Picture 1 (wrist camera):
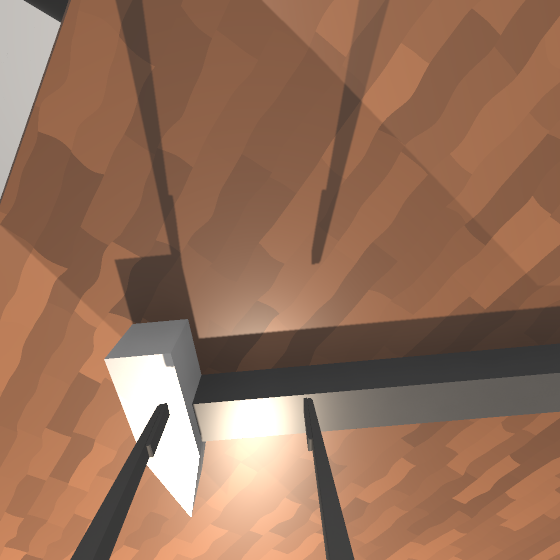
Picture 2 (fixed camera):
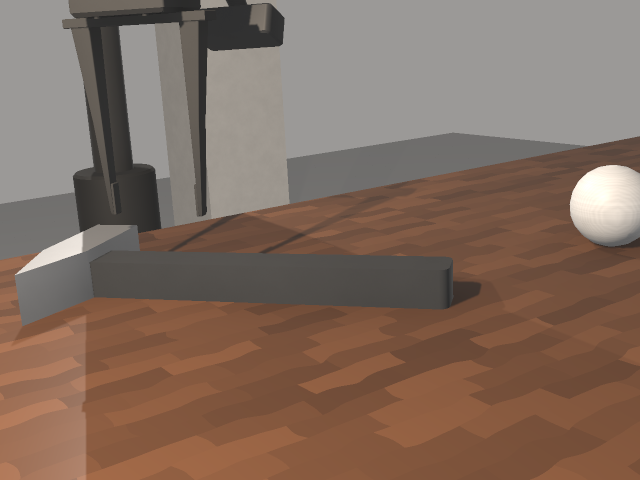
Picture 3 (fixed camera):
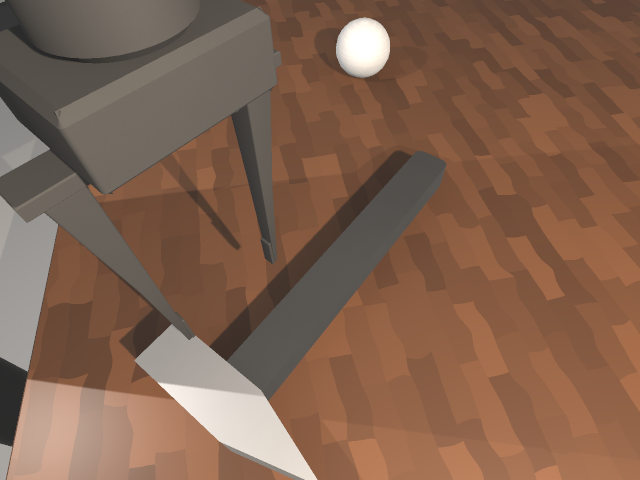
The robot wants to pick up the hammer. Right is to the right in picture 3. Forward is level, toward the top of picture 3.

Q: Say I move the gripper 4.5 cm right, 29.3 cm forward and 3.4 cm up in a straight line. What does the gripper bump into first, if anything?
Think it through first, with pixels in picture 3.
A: Path of the gripper's tip: (232, 295) to (312, 2)
Height above the table: 4.5 cm to 7.9 cm
Nothing is in the way.
Answer: Nothing
